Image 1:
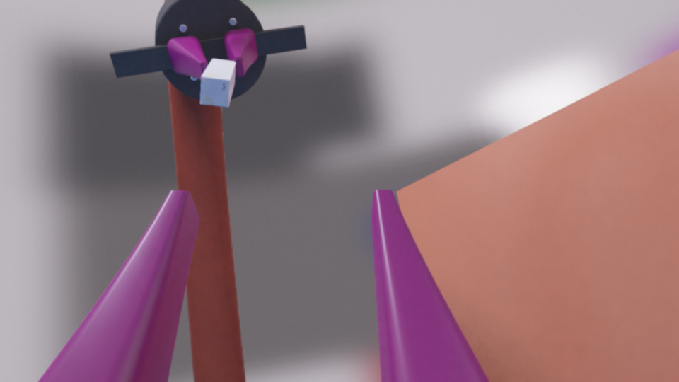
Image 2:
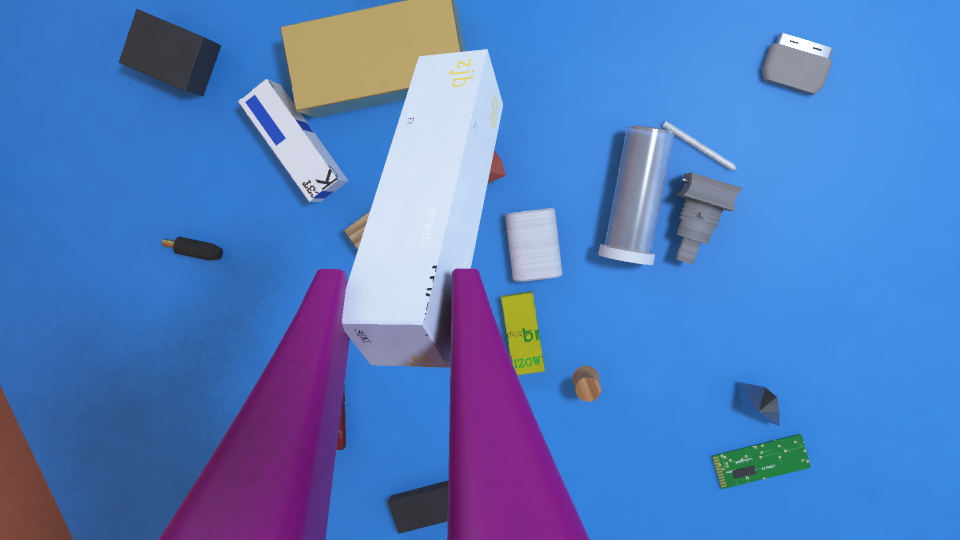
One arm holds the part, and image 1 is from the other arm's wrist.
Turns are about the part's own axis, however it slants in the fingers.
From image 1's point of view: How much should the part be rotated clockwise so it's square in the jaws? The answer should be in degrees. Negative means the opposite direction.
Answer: -15
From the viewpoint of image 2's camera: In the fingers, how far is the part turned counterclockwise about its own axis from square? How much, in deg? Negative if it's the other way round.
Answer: 15
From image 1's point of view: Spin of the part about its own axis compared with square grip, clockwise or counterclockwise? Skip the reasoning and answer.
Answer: clockwise
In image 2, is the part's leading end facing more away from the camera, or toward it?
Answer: away
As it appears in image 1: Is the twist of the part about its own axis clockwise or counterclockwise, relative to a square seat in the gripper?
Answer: clockwise
